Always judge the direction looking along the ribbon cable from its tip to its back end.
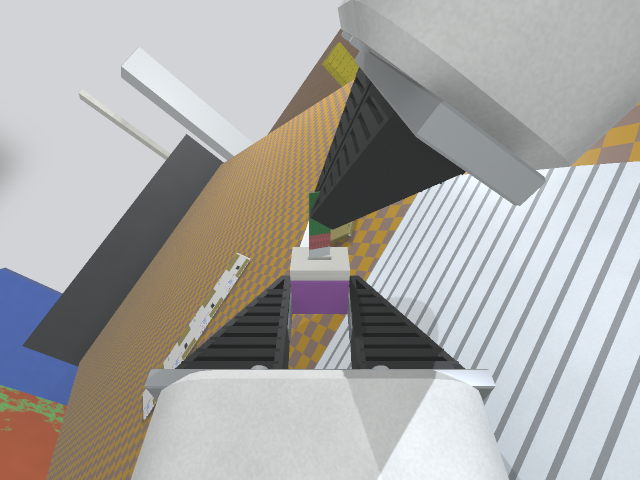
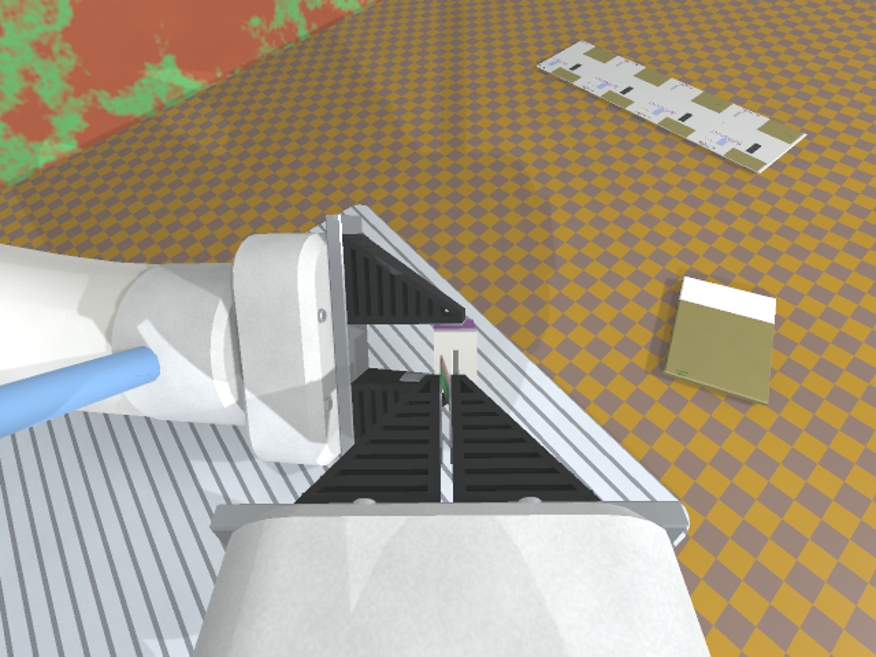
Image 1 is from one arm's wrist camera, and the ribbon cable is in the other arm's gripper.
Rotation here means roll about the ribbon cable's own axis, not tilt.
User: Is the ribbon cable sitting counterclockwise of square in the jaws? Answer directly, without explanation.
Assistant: No

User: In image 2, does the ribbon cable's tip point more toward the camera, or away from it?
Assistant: Away
